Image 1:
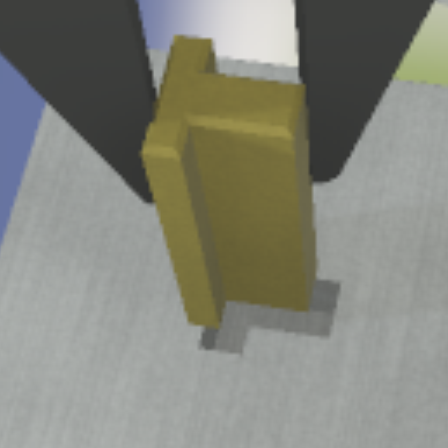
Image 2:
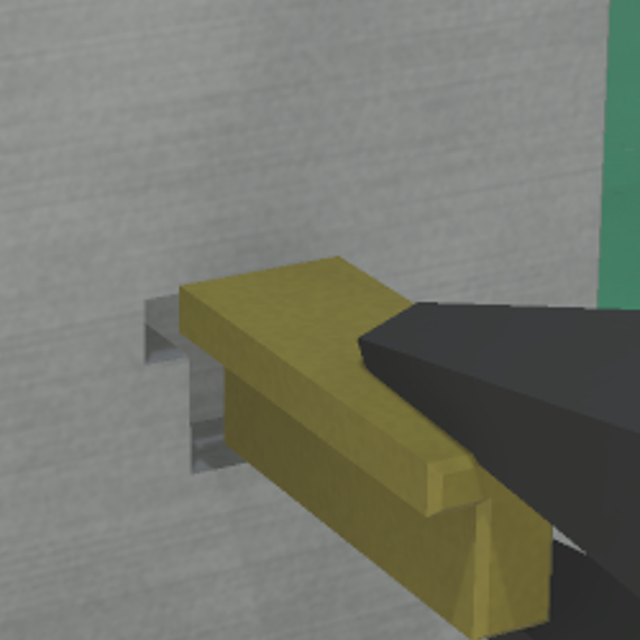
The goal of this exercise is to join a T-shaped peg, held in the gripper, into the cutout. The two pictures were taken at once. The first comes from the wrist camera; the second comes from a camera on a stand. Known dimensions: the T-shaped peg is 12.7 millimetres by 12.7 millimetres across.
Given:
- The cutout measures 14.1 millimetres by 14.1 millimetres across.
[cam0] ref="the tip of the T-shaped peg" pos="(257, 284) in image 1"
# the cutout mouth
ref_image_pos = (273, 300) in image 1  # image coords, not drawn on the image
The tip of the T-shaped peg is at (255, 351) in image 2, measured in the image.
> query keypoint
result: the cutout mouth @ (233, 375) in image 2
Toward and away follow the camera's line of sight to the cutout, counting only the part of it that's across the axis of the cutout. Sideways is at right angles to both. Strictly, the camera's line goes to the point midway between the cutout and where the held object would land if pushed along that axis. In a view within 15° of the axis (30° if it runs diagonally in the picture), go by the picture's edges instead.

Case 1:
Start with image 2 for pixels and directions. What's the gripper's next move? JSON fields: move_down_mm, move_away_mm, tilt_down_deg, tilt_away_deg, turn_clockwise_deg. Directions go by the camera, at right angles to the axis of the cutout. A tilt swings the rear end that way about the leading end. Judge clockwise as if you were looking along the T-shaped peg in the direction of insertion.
{"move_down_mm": 2.3, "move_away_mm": 0.5, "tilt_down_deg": 0, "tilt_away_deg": 0, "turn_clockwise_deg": 0}
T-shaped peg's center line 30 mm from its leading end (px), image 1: (231, 124)
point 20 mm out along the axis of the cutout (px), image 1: (259, 204)
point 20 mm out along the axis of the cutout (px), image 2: (377, 481)
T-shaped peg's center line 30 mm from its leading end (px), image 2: (485, 517)
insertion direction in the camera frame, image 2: [-0.44, -0.25, 0.86]
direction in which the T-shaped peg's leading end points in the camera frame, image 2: [-0.44, -0.26, 0.86]
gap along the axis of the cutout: 1.1 mm
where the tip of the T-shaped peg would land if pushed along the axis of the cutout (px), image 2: (248, 345)
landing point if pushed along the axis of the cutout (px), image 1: (257, 289)

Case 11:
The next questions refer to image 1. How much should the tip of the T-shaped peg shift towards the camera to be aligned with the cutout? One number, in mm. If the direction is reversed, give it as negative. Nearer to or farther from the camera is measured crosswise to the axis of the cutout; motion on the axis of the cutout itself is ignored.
+1.8

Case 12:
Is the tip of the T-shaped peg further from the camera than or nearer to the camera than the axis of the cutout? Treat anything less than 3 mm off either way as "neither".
neither

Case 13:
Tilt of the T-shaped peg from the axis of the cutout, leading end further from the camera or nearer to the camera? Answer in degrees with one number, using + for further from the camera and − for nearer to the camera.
0
